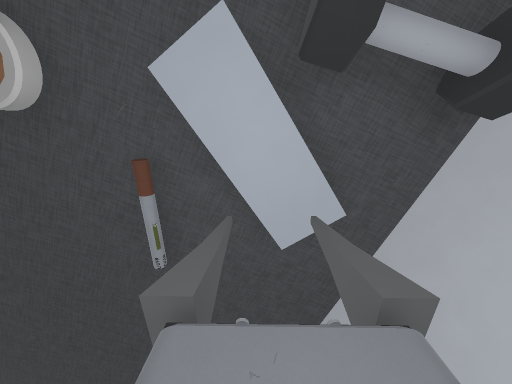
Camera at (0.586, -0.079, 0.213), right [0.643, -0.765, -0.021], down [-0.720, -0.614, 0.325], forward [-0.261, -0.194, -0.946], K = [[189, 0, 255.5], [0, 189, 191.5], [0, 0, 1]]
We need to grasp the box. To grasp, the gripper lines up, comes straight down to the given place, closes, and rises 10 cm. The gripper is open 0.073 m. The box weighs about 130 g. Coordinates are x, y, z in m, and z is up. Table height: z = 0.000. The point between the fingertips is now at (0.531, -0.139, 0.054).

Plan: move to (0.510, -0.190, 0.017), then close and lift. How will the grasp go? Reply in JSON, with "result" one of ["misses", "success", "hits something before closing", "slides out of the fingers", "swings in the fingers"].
{"result": "slides out of the fingers"}

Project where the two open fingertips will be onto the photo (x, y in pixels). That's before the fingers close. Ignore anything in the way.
(259, 241) and (320, 241)

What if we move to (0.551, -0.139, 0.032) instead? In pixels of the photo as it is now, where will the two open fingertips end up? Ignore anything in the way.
(247, 195) and (319, 195)

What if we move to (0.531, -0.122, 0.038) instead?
(220, 201) and (294, 201)
